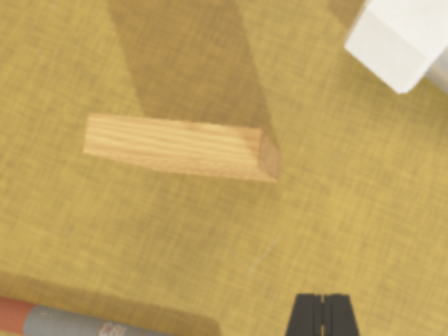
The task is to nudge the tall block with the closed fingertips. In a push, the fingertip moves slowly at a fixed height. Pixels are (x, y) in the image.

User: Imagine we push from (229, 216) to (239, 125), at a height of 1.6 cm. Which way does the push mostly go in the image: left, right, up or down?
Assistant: up

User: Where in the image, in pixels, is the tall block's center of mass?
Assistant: (201, 154)

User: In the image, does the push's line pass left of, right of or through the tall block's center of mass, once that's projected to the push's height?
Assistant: Right of it

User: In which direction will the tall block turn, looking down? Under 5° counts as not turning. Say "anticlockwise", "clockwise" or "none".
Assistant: anticlockwise
